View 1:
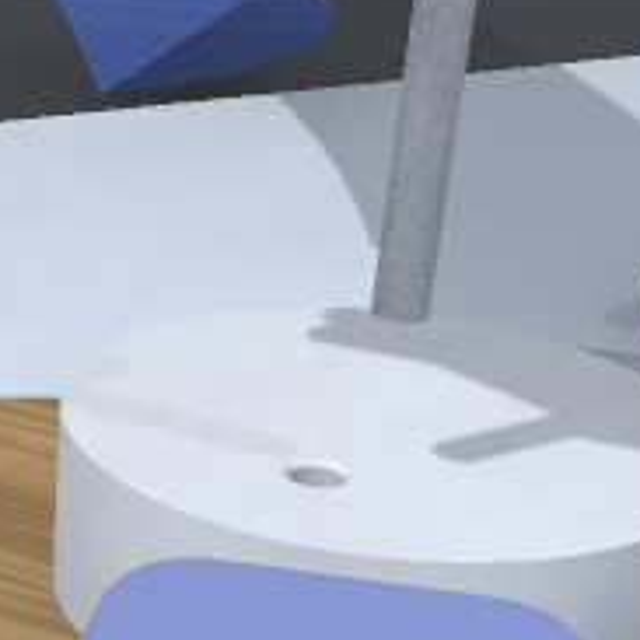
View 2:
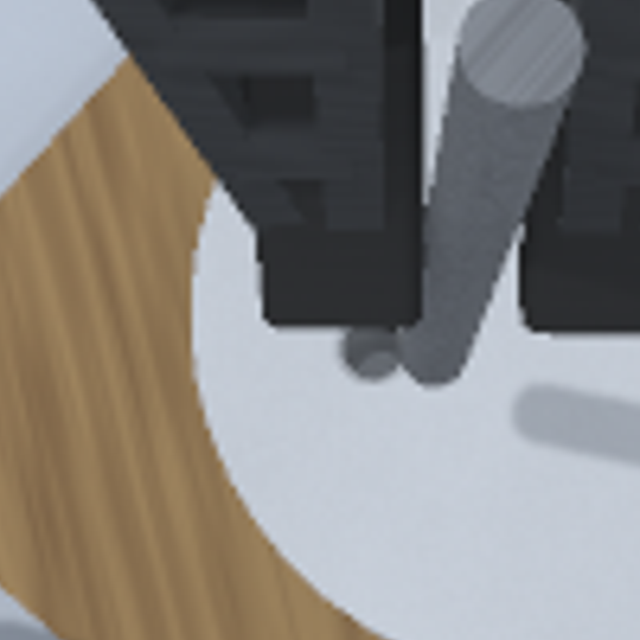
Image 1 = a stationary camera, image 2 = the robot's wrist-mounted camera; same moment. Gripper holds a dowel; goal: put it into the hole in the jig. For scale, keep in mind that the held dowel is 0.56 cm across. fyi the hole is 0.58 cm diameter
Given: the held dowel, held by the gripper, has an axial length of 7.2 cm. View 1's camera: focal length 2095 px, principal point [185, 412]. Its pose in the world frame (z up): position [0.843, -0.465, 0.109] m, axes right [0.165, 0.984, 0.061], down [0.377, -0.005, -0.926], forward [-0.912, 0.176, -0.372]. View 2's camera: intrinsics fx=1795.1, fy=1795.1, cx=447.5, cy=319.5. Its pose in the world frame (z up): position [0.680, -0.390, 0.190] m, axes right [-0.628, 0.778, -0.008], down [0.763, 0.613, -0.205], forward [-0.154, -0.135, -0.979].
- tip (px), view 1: [399, 314]
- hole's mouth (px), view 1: [317, 472]
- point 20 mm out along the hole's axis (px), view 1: [335, 278]
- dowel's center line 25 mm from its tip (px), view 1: [437, 54]
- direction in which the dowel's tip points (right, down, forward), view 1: [-0.11, 0.94, 0.32]
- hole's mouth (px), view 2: [373, 347]
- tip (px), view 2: [433, 354]
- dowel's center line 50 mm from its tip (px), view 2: [481, 185]
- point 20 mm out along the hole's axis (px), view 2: [361, 300]
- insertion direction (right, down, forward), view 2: [0.01, 0.20, 0.98]
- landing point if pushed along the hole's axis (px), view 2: [436, 386]
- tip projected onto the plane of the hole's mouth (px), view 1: [383, 468]
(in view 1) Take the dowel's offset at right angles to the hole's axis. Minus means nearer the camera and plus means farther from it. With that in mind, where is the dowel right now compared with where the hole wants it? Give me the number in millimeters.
+2.6 mm
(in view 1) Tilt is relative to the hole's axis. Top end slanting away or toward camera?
away
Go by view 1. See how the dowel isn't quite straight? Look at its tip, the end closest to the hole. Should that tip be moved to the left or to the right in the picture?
Right
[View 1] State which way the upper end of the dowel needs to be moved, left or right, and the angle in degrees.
Left, 2 degrees
